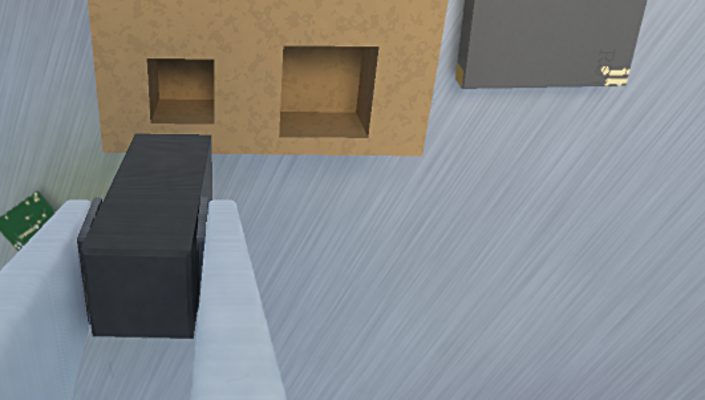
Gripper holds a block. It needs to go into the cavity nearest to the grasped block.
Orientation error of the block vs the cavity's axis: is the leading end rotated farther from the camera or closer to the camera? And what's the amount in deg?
0.4° closer
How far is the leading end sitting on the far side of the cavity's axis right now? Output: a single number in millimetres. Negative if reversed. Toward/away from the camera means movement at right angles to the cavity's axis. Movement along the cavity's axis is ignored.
6.6
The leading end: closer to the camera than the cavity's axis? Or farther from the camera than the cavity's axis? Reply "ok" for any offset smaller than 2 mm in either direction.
Farther
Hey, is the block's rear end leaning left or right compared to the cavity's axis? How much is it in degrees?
1.4° left
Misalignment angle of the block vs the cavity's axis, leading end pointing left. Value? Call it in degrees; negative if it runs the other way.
-1.4
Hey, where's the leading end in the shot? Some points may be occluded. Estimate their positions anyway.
(175, 168)
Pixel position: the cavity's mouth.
(181, 92)
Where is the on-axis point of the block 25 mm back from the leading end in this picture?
(161, 217)
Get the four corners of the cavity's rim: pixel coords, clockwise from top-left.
(146, 58), (214, 59), (214, 124), (150, 123)
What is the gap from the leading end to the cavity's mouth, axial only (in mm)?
36.6
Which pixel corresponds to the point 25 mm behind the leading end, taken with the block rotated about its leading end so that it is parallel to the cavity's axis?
(164, 217)
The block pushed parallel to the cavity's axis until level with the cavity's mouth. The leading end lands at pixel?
(186, 117)
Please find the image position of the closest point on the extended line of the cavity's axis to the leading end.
(169, 139)
